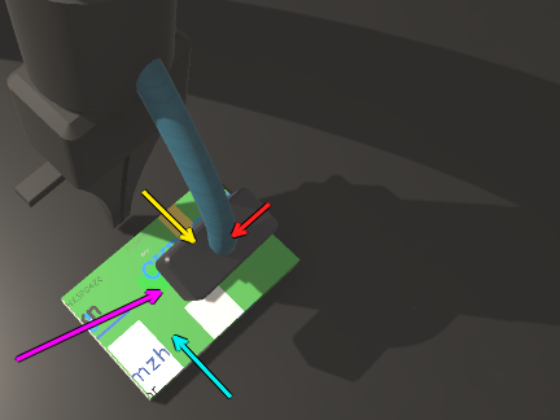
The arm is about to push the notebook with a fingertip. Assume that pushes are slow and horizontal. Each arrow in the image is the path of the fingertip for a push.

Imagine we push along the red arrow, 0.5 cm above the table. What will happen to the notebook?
It slides along with almost no turn.
